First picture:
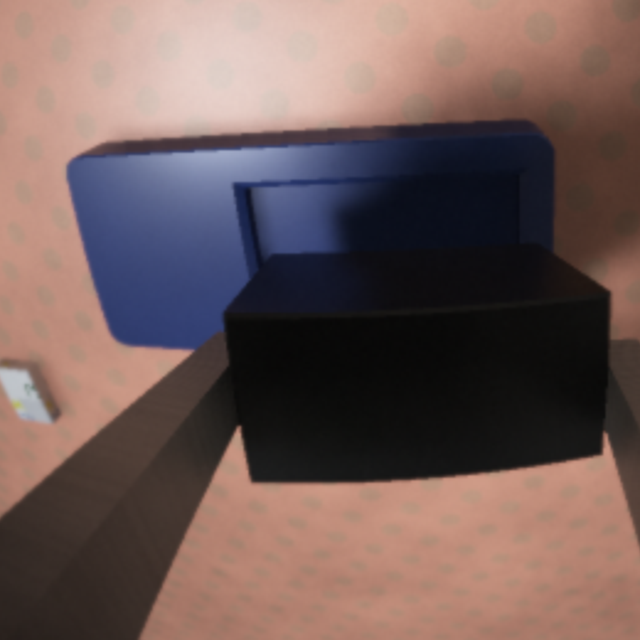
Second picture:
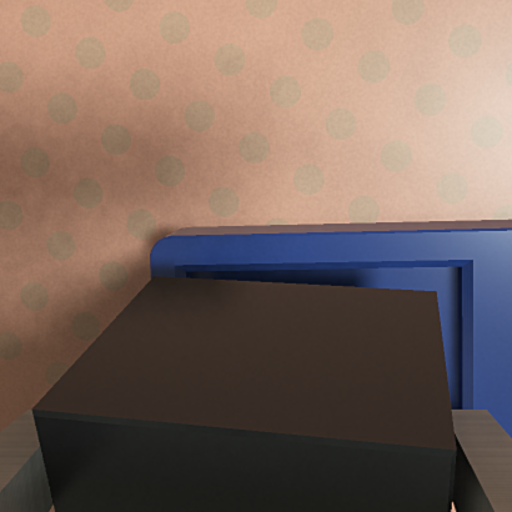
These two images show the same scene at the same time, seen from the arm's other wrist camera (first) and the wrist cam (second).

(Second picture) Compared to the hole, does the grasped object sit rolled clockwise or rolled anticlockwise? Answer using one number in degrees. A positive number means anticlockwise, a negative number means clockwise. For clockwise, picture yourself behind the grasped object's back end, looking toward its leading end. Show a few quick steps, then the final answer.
Across its leading end, its midline runs from (165, 336) to (429, 354)
Matched to the hole, that would run from (165, 340) to (429, 350)
So it's rolled about 2° clockwise
Answer: -2
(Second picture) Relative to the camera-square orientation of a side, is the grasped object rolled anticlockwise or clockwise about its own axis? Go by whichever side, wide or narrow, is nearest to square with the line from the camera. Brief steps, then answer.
Across its leading end, its midline runs from (165, 336) to (429, 354)
Square to the camera, that would run from (166, 302) to (421, 388)
So it's rolled about 17° anticlockwise
Answer: Anticlockwise
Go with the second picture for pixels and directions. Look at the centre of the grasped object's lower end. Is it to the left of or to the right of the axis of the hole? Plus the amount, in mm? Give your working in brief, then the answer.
Leading end at (292, 345), hole at (323, 348)
Gap along the axis ≈ 14.6 mm
Pushed straight in, it lands at (298, 322)
Its miss has a component of 29.5 px to the left
Scale that way ≈ 4.35 px/mm
Offset = 29.5 / 4.35 = 6.8 mm
Answer: 6.8 mm left
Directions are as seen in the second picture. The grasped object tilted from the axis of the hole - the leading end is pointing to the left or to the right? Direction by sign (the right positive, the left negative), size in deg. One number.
3
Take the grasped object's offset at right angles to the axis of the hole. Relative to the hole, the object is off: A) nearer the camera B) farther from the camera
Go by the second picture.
A
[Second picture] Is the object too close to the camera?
Yes.
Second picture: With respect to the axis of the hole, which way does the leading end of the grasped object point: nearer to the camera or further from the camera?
Nearer
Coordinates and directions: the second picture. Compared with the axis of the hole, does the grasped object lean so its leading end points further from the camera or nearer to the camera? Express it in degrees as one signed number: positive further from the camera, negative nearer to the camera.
-14
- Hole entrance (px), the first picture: (384, 259)
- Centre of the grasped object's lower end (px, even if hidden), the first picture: (408, 314)
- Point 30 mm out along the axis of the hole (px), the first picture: (373, 330)
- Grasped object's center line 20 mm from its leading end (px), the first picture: (415, 348)
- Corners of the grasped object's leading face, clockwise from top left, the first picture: (276, 255), (533, 244), (533, 361), (288, 376)
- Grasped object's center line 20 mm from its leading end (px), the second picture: (271, 410)
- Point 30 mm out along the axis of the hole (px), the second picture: (317, 409)
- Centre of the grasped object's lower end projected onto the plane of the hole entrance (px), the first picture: (410, 281)
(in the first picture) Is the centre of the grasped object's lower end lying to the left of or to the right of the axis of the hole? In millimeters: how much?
6.7 mm right
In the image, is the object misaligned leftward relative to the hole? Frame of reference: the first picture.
No
